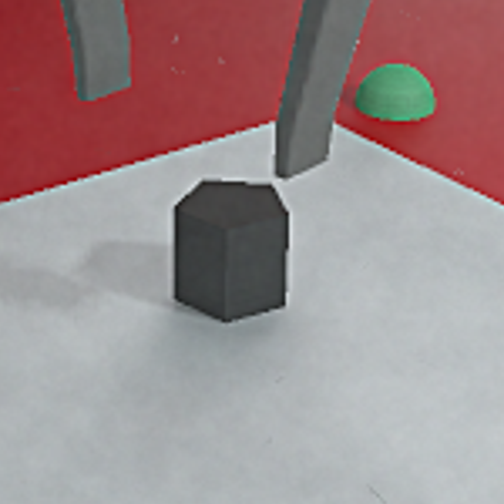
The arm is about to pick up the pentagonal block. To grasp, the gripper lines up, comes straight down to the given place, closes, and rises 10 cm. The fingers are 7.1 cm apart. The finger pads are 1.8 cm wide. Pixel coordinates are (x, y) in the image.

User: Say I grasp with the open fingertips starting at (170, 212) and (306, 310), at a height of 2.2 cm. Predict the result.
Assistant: It's held firmly, and lifts cleanly.
